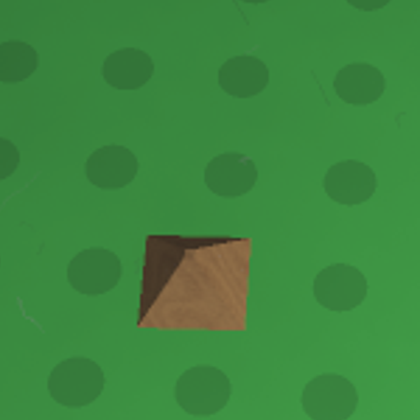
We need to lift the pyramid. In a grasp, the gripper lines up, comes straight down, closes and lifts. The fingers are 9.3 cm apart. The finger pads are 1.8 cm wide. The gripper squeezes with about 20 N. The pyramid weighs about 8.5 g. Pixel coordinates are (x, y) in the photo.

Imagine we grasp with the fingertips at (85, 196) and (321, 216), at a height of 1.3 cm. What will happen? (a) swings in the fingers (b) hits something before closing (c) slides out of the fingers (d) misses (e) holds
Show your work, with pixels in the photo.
Way in: clear.
Between the pads: nothing. They close 0.7 cm to the side of it.
Answer: d
